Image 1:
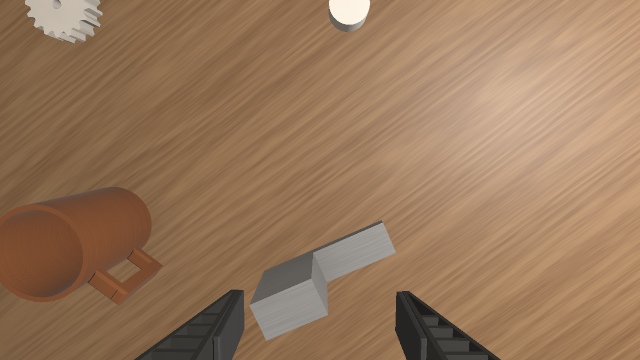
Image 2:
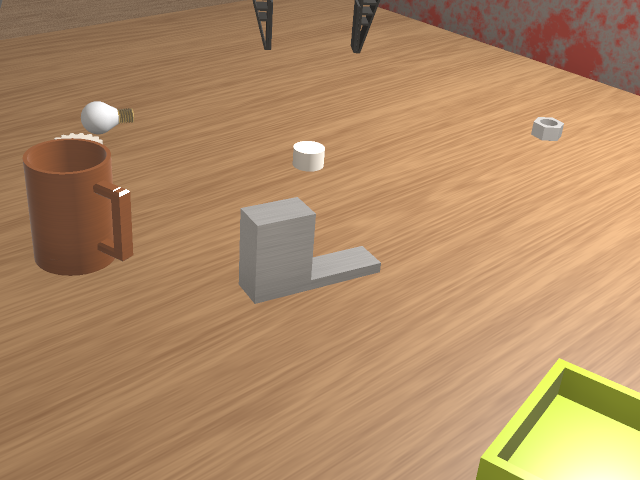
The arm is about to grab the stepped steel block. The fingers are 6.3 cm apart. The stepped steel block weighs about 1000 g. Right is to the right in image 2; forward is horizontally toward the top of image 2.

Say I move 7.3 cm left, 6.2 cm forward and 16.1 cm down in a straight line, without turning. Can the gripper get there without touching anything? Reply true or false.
true
